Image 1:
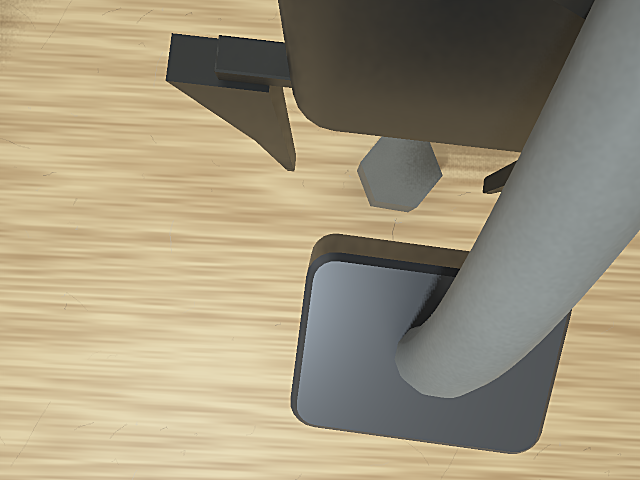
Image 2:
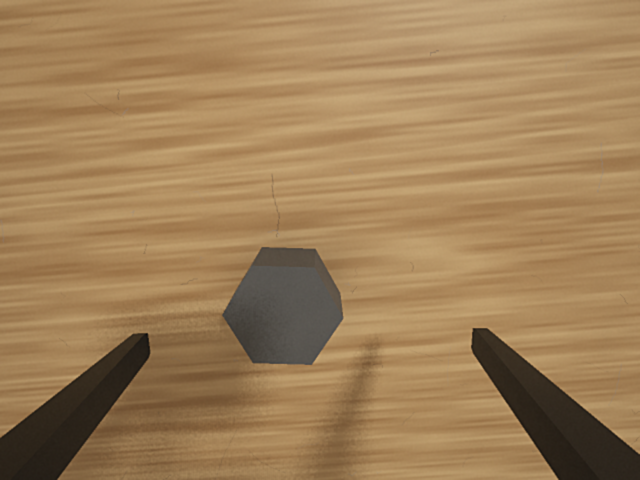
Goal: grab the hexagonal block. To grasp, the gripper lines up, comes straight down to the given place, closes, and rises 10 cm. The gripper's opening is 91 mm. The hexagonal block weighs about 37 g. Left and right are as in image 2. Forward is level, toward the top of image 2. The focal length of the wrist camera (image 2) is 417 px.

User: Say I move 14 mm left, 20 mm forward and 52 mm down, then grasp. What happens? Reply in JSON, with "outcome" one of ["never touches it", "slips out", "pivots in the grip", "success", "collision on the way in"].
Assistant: {"outcome": "never touches it"}
